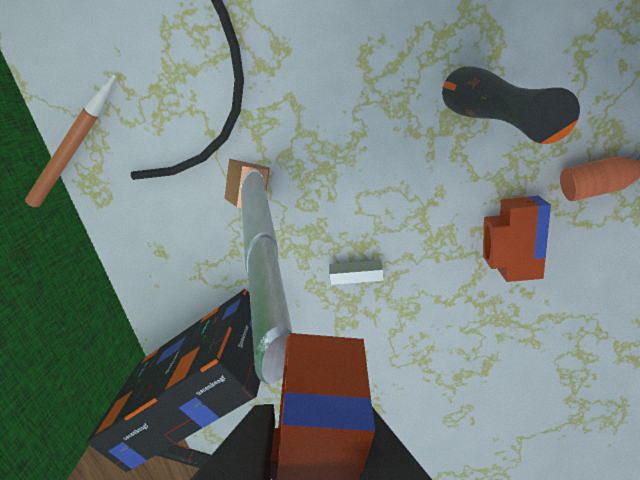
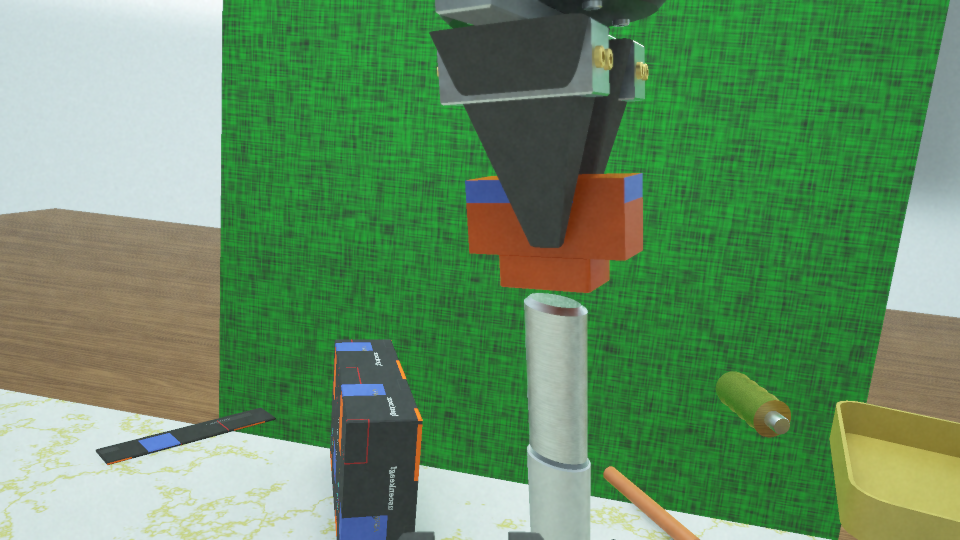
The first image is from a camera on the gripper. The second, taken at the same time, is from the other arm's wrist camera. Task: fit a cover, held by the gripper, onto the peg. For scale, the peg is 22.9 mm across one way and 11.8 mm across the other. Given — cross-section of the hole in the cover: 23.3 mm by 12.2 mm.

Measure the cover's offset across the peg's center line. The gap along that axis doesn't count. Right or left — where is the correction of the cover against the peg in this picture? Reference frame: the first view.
Left

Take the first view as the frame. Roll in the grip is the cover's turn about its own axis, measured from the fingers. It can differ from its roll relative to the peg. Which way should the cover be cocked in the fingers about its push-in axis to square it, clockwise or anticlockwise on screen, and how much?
anticlockwise, 6°

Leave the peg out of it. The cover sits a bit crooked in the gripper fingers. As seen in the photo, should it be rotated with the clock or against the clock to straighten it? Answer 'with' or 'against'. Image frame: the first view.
against

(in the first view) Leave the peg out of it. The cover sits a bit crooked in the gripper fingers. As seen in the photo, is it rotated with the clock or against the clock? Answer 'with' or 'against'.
with

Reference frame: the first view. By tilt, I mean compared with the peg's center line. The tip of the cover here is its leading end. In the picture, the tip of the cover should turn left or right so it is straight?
left

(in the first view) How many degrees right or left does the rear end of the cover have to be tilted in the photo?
11° right.

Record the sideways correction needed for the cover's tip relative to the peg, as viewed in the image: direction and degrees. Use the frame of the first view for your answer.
Left, 11°

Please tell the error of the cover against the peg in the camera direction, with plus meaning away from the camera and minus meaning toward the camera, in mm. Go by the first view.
-2 mm

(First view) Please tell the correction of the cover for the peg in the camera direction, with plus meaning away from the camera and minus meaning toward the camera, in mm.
+2 mm

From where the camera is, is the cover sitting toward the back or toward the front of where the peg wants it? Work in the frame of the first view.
front

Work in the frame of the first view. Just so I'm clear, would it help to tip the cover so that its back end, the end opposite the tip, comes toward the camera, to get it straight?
Yes

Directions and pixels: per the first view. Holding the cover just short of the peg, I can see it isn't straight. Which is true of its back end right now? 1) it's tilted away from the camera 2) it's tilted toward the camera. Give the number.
1

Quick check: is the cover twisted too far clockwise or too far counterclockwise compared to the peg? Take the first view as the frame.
counterclockwise

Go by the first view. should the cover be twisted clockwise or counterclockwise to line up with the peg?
clockwise

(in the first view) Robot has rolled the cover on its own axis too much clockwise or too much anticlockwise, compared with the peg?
anticlockwise
